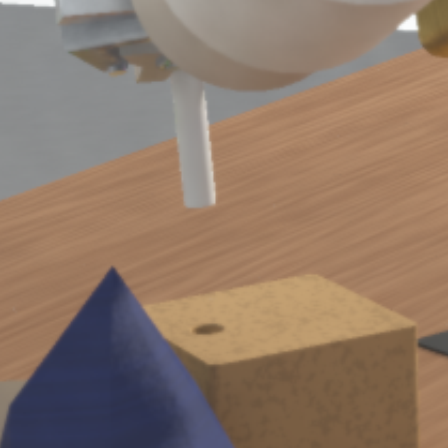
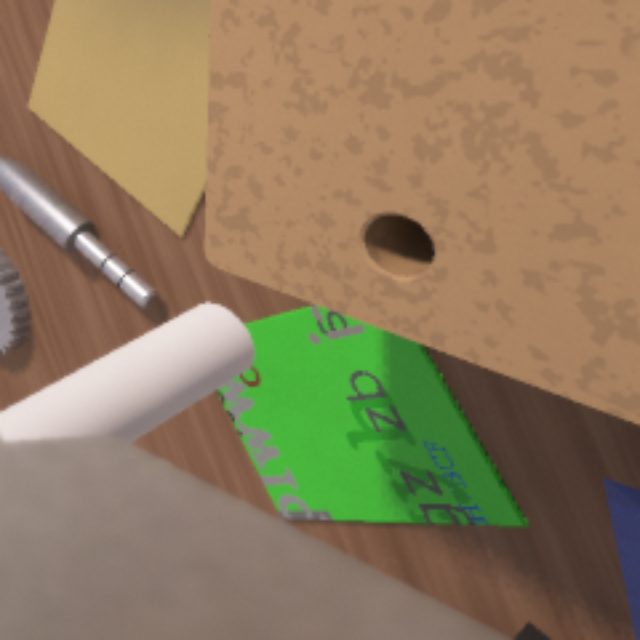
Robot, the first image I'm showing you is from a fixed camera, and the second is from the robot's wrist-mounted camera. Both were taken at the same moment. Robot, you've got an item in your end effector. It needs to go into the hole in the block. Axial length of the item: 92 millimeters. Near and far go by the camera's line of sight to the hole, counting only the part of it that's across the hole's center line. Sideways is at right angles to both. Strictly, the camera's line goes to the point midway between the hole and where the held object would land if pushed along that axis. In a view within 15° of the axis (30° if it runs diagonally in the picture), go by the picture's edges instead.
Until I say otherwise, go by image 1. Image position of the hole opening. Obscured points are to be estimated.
(207,328)

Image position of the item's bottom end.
(200,203)

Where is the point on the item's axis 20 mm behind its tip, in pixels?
(192,130)

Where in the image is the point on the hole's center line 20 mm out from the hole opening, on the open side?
(203,257)

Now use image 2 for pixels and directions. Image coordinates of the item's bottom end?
(220,338)

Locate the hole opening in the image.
(395,246)

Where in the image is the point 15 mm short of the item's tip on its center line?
(122,395)

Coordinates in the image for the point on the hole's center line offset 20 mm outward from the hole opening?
(302,295)

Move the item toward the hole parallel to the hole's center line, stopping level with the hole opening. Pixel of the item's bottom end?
(396,247)

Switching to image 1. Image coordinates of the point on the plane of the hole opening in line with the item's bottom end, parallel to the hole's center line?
(207,329)

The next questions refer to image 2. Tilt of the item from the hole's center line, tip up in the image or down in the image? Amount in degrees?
2° up

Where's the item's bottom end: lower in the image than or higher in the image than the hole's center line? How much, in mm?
0.1 mm lower
